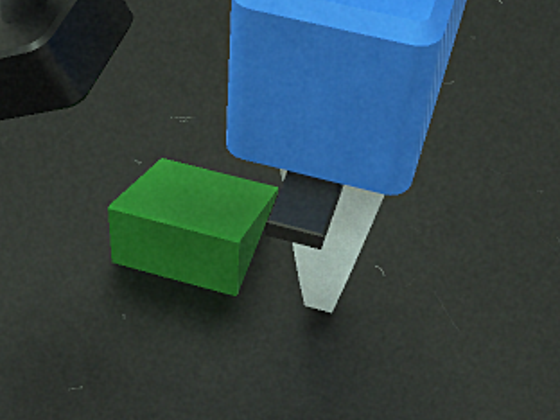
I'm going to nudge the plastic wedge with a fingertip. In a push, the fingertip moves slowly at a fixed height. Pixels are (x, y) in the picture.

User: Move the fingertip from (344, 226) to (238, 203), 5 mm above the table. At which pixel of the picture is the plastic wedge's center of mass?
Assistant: (191, 222)

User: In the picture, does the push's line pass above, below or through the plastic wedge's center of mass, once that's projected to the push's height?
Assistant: Above it

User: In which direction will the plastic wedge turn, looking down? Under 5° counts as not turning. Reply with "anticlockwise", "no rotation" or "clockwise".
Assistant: anticlockwise
